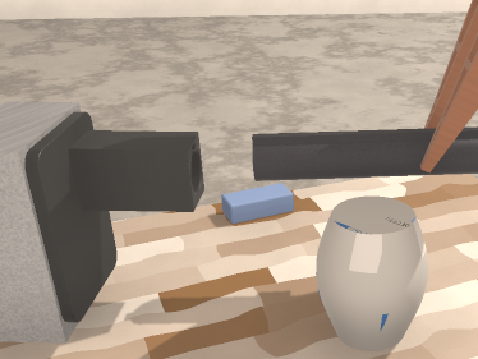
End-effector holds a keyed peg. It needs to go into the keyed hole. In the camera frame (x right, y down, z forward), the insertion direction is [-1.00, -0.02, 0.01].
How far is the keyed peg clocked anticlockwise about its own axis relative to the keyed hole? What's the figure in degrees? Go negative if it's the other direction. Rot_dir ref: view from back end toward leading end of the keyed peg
-1
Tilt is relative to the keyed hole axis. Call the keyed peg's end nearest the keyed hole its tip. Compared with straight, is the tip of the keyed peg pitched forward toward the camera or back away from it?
The tip is pitched forward toward the camera.
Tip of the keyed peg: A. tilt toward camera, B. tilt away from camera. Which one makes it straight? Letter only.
B
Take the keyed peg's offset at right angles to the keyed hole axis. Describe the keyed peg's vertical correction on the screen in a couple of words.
Move it down
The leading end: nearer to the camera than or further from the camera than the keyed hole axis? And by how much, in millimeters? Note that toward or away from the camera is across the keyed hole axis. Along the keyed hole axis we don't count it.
Can't tell exactly from this view: probably between 6.0 mm further and 17.0 mm further. A closer look or another angle would help.
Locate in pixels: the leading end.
(254, 161)
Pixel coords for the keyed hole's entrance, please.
(196, 171)
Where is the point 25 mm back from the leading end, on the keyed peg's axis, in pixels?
(307, 159)
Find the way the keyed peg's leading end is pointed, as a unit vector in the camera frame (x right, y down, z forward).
[-1.00, 0.04, -0.04]
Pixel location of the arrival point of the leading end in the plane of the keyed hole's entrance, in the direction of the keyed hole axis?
(201, 160)
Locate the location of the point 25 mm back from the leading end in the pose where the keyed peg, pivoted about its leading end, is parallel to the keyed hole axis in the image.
(307, 161)
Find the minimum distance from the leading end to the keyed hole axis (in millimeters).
11.8
